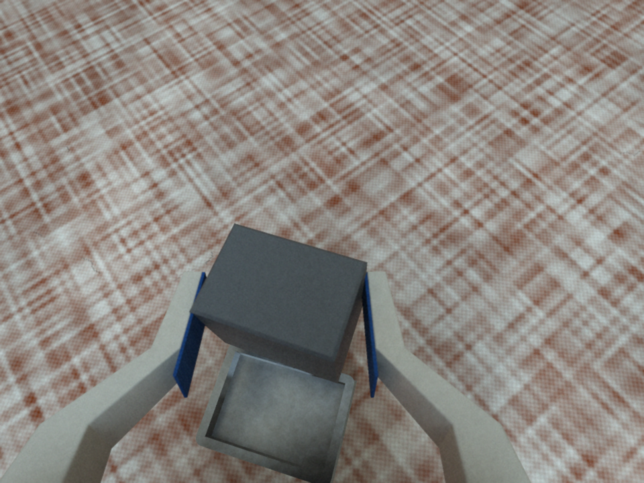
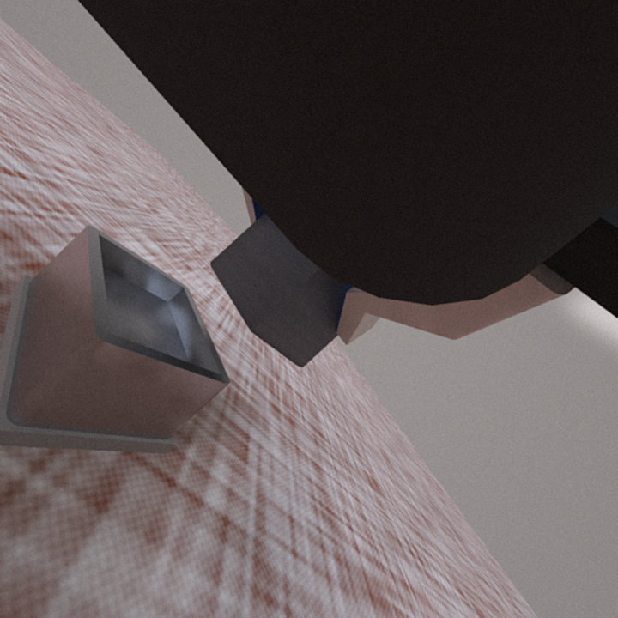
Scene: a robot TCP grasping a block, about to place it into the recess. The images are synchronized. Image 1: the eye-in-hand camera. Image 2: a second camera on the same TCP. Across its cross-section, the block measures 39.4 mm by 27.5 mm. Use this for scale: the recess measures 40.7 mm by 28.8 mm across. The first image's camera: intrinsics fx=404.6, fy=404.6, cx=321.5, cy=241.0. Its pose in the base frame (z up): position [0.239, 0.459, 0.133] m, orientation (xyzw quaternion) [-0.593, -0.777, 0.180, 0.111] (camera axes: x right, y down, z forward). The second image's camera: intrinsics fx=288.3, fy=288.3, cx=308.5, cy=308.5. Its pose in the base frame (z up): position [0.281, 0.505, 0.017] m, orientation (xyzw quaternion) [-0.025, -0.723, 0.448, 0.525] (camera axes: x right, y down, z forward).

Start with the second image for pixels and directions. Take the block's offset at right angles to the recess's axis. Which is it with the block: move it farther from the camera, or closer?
Move it closer to the camera, 17.5 mm.
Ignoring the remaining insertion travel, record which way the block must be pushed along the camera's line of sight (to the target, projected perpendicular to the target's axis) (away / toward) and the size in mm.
Toward, 17.5 mm
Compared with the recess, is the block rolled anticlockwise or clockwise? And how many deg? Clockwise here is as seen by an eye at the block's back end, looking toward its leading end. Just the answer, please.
4° clockwise
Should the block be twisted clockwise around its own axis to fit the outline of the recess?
no
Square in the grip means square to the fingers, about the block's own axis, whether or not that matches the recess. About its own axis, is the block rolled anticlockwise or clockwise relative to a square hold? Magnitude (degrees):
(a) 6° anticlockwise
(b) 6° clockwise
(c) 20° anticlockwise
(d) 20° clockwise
d
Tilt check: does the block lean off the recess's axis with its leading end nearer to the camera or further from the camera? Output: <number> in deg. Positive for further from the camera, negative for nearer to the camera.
-3
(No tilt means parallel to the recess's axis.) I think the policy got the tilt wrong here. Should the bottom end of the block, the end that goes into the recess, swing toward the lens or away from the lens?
away
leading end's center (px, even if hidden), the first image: (295, 323)
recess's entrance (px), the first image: (276, 409)
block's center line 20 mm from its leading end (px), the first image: (287, 305)
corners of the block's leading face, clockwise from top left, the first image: (260, 274), (359, 306), (335, 380), (229, 341)
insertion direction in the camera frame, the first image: [0.04, 0.41, 0.91]
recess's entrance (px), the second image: (158, 303)
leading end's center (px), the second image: (253, 315)
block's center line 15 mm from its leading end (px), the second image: (286, 285)
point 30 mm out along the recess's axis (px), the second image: (241, 224)
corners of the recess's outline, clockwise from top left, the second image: (98, 234), (183, 287), (221, 374), (110, 333)
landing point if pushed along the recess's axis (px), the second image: (227, 338)
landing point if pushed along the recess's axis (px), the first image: (298, 331)
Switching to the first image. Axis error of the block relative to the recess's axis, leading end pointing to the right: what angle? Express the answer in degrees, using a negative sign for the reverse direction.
1
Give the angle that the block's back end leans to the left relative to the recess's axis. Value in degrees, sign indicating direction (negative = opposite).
1
